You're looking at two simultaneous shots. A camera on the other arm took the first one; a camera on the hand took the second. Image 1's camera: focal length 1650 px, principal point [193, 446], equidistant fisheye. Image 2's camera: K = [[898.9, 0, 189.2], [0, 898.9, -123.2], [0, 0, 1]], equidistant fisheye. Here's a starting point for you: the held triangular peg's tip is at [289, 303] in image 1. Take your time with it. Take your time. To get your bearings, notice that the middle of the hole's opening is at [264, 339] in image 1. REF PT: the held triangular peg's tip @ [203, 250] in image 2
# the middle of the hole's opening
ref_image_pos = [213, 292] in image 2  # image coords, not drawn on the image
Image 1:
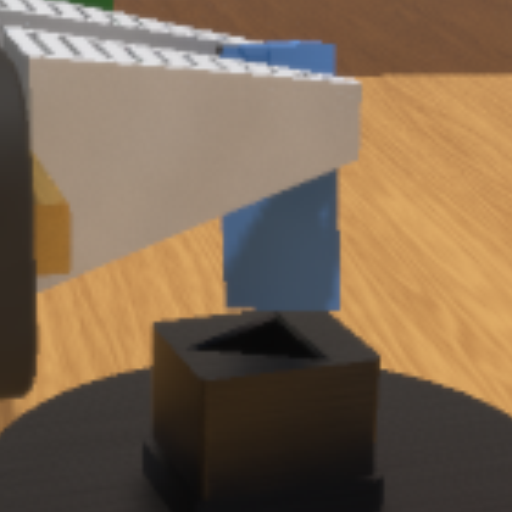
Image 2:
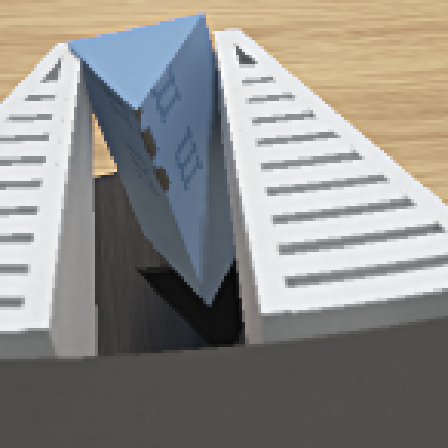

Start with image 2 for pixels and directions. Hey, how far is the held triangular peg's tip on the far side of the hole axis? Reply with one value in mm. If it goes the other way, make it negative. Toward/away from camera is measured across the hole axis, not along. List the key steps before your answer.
Image 2: tip at [203, 250], hole at [213, 292]
Image 1: tip at [289, 303], hole at [264, 339]
Let g be the gap along the axis, d the offset away from image 2's camera, and s the offset to the right in image 2
s ≈ -1.2 mm
In image 2 it looks 7.5 mm out along the axis: 0.59 g + 0.81 d + 0.01 s = 7.5
In image 1 it looks 6.5 mm out along the axis: 0.93 g + 0.1 d - 0.34 s = 6.5
Solving: g = 6.0 mm, d = 4.9 mm
=> 4.9
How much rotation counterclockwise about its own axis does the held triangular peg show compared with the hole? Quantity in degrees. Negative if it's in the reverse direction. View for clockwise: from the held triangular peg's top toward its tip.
-4
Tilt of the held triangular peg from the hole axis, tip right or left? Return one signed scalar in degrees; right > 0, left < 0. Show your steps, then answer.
Tip at [203, 250]
30 mm back along its center line: [161, 132]
If it were straight, that would be at [193, 127]
The difference has a component of 31.6 px left
At about 6.67 px/mm, that's 31.6 / 6.67 = 4.7 mm
Its top leans asin(4.7 / 30) = 9° that way, so its tip points right
=> 9
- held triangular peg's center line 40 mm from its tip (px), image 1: [282, 78]
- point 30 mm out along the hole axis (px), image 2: [205, 177]
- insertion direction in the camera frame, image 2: [0.06, 0.88, 0.46]
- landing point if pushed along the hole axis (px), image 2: [205, 271]
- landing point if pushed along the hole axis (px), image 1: [288, 335]
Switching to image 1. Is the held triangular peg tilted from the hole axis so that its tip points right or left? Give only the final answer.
right
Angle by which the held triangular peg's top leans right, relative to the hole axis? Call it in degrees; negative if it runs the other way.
-3
